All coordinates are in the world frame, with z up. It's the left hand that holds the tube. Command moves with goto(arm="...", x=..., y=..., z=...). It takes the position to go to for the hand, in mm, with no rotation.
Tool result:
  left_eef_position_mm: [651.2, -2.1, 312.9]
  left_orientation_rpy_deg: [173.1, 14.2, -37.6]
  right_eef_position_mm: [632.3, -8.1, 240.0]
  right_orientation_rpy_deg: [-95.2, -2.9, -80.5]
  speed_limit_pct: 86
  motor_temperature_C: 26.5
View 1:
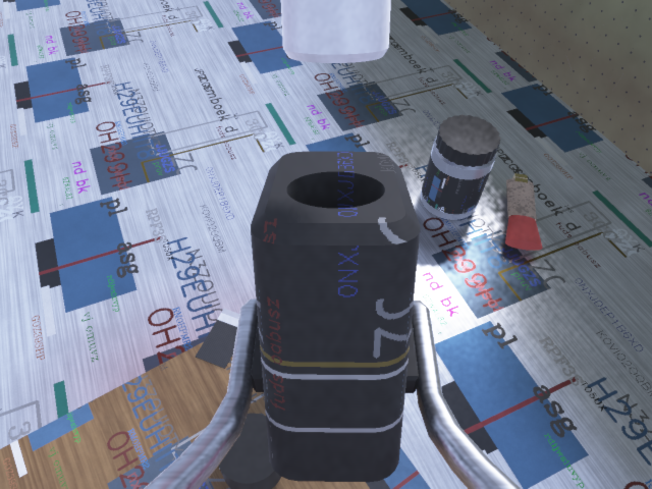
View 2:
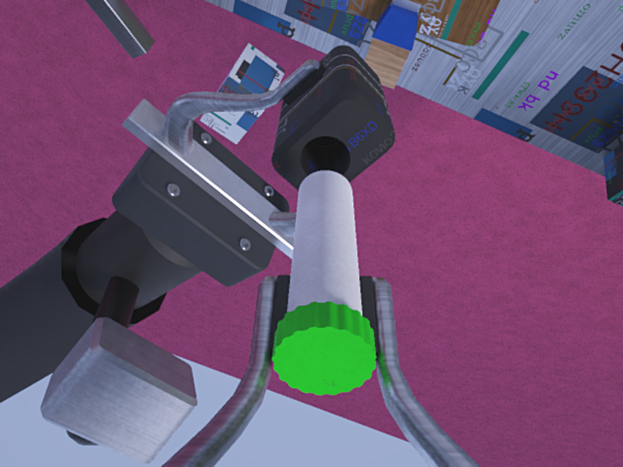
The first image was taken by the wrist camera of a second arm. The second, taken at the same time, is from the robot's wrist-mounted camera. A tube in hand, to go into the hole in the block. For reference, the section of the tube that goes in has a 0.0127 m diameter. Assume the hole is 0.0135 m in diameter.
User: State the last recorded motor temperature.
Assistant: 26.5 C
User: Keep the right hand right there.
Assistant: goto(arm="right", x=632.3, y=-8.1, z=240.0)
